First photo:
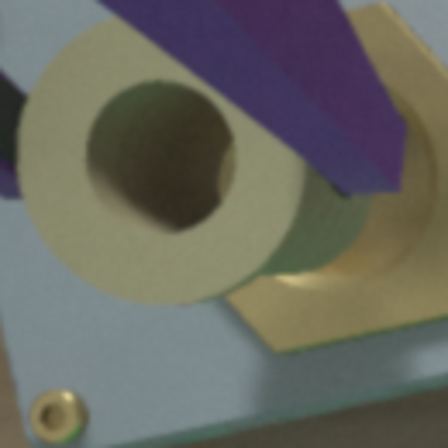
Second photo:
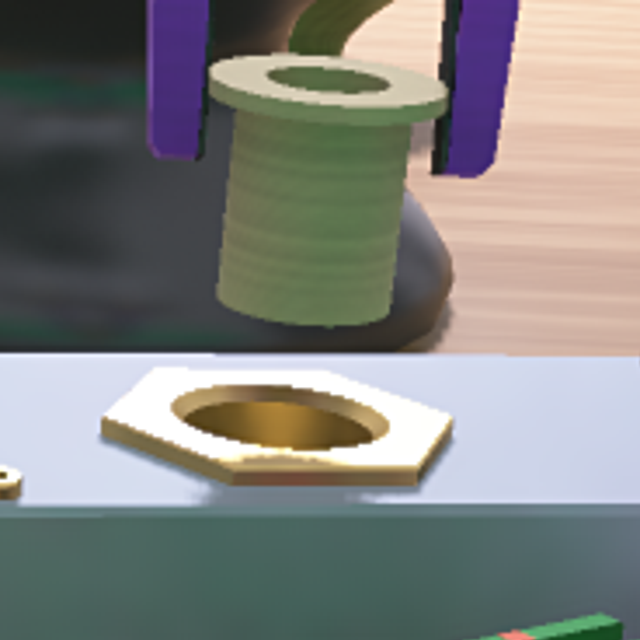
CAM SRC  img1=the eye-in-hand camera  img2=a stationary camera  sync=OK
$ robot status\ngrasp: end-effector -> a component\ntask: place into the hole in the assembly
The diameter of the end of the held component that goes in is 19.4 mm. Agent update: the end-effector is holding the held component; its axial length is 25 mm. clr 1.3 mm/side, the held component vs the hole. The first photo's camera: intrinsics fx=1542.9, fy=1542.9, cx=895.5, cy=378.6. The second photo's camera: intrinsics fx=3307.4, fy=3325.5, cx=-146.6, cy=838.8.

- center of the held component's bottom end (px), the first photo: [283, 183]
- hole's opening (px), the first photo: [328, 179]
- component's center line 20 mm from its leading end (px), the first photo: [187, 163]
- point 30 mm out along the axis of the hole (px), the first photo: [198, 148]
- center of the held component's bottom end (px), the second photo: [303, 301]
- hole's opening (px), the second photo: [280, 415]
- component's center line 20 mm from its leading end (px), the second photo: [323, 124]
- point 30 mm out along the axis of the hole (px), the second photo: [309, 155]
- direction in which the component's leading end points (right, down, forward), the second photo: [-0.05, 0.91, 0.42]
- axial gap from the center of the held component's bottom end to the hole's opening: 13.9 mm
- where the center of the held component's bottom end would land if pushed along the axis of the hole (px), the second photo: [289, 421]
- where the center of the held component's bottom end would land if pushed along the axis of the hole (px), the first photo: [336, 195]
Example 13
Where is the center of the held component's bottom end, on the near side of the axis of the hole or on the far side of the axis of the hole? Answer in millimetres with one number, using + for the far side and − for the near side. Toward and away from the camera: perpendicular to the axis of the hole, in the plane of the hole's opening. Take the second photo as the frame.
-1.7
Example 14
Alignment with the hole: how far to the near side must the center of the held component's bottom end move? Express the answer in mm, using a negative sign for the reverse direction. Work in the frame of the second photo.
-1.7
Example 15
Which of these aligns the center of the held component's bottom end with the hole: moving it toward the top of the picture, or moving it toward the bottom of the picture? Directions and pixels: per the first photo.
up
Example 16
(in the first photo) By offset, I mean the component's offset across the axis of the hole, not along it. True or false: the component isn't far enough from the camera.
True
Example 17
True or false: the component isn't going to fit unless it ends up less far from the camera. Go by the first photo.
False
